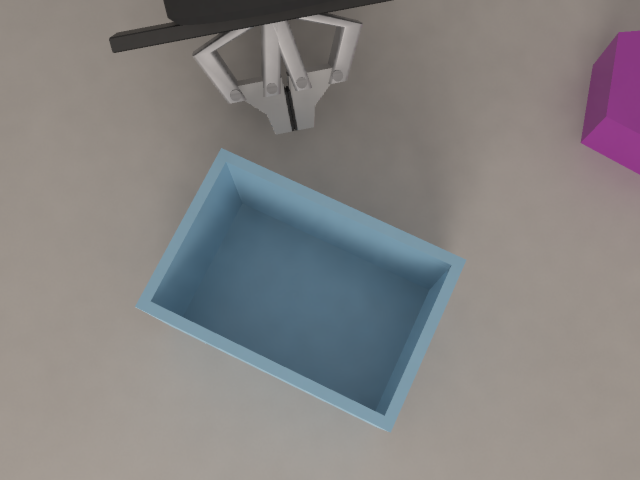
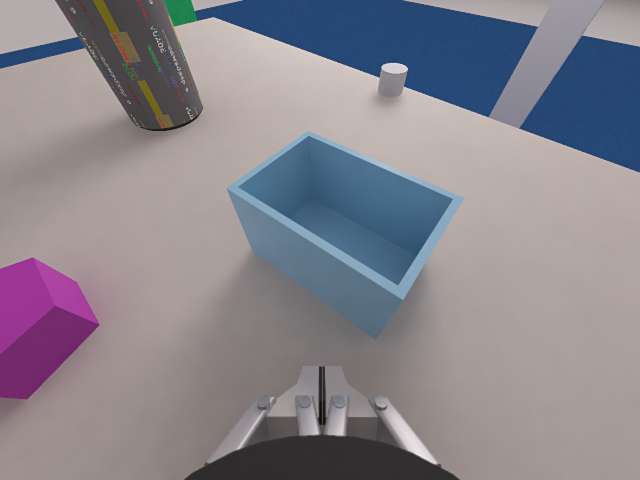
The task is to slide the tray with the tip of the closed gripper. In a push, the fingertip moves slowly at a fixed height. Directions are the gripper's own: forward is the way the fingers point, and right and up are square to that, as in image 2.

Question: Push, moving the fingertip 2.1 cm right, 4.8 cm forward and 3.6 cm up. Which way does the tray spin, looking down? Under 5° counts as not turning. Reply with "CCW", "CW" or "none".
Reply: CCW

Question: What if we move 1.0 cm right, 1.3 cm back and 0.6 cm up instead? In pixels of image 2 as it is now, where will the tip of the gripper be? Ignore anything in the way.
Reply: [347, 394]

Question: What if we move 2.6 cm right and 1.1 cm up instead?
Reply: [382, 356]
